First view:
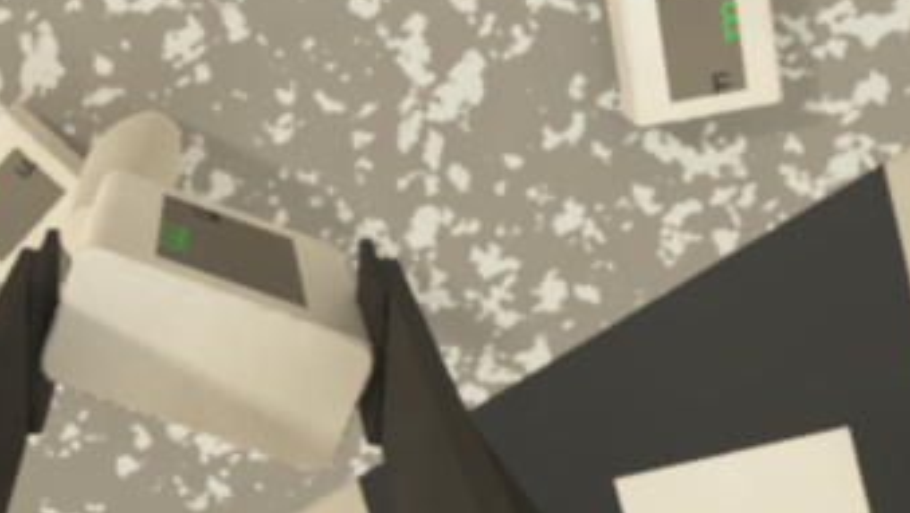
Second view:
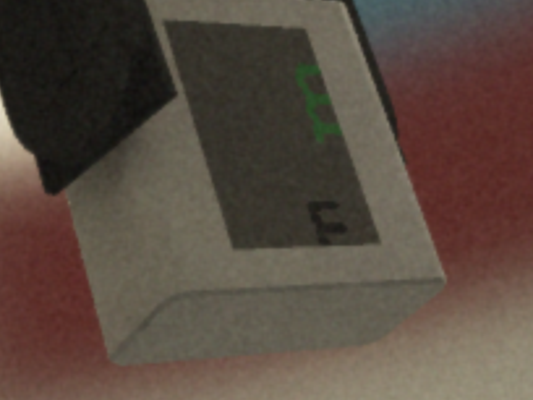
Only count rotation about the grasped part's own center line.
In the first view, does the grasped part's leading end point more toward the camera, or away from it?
away
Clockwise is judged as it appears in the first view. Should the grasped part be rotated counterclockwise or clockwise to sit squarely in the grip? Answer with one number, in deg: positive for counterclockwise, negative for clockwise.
+19
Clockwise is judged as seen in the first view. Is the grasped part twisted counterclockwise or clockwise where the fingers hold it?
clockwise
